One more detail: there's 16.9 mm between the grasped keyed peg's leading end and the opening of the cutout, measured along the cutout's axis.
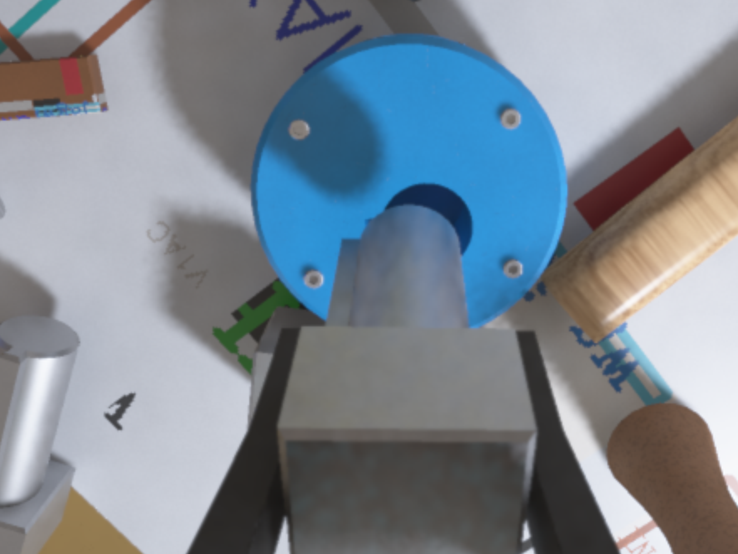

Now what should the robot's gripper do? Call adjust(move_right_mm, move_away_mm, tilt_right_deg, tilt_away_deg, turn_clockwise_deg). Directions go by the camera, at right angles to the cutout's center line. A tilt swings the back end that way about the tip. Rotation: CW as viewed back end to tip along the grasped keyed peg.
adjust(4.1, 0.4, 0, -11, -4)

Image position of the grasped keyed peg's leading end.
(409, 248)

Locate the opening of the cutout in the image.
(426, 228)

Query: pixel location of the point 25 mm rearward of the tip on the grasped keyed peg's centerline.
(408, 311)

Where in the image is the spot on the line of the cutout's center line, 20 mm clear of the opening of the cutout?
(428, 253)

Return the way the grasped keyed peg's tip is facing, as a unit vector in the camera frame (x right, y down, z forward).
[-0.01, -0.46, 0.89]

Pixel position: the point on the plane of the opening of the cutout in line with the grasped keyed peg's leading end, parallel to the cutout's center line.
(409, 226)

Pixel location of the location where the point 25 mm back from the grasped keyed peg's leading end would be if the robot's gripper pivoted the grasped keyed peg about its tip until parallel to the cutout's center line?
(408, 288)

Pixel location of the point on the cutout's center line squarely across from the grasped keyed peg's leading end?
(427, 249)
